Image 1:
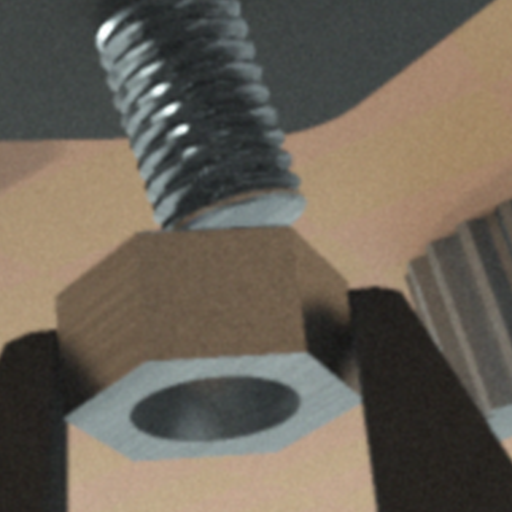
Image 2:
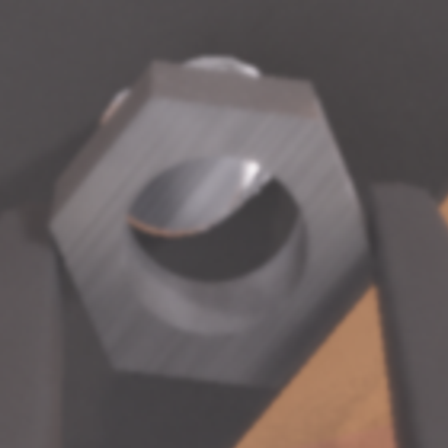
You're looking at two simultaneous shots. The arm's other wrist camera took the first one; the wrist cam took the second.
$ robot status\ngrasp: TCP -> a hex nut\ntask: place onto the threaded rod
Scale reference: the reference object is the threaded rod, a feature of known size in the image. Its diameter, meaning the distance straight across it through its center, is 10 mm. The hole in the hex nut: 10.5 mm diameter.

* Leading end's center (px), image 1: (202, 284)
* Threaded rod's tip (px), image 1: (237, 229)
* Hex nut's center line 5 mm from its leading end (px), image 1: (210, 357)
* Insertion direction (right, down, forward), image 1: [-0.31, -0.91, 0.26]
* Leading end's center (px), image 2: (212, 199)
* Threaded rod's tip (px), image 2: (170, 158)
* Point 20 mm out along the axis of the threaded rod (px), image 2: (88, 208)
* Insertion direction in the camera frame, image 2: [0.16, -0.15, 0.98]
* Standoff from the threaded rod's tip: 3 mm
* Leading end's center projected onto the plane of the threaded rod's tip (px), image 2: (223, 191)
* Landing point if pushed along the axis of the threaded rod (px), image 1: (186, 235)
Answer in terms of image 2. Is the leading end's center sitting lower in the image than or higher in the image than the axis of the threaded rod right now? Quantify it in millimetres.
Lower, 2 mm
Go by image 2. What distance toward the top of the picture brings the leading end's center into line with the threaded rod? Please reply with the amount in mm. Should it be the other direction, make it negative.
+2
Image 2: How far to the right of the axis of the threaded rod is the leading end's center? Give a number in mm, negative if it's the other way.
+3
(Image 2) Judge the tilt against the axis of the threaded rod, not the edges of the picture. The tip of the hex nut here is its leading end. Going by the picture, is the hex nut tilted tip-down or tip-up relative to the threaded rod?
tip-up
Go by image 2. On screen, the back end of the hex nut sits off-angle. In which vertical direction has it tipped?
Down
